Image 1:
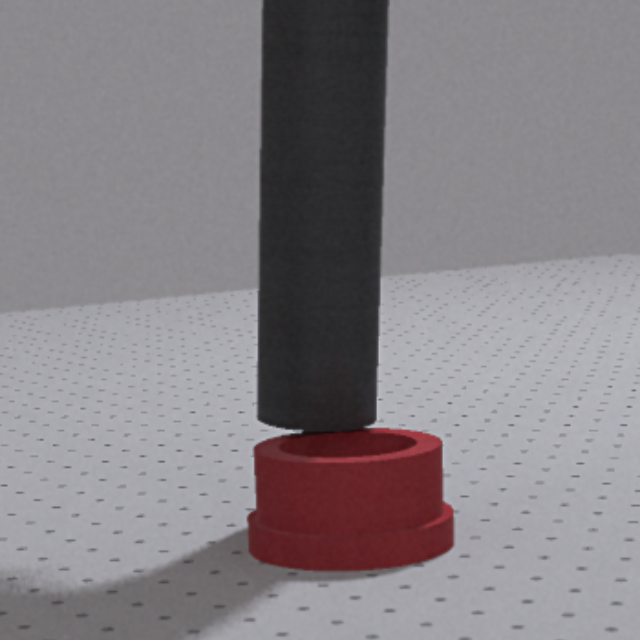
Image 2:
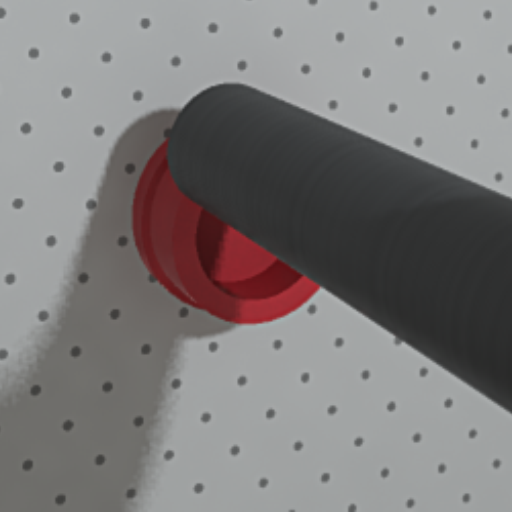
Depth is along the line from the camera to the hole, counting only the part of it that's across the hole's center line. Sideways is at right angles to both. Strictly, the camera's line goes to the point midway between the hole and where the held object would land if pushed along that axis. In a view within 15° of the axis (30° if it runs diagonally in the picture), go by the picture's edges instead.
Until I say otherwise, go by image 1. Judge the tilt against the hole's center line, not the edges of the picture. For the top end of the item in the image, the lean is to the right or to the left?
right
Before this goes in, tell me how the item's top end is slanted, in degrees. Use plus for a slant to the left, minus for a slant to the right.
-4°
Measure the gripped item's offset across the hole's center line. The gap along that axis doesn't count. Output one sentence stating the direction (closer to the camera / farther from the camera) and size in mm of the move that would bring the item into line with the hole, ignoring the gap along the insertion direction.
Move it 20 mm closer to the camera.
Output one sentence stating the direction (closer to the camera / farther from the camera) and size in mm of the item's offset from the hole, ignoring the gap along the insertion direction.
The item is 20 mm farther from the camera.
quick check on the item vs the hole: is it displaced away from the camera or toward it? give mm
away from the camera, 20 mm
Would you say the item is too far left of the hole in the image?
Yes
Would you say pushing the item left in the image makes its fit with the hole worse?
Yes
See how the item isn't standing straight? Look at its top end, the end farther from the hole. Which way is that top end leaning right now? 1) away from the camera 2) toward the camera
2
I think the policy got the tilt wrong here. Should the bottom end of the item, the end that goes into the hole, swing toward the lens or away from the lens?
toward
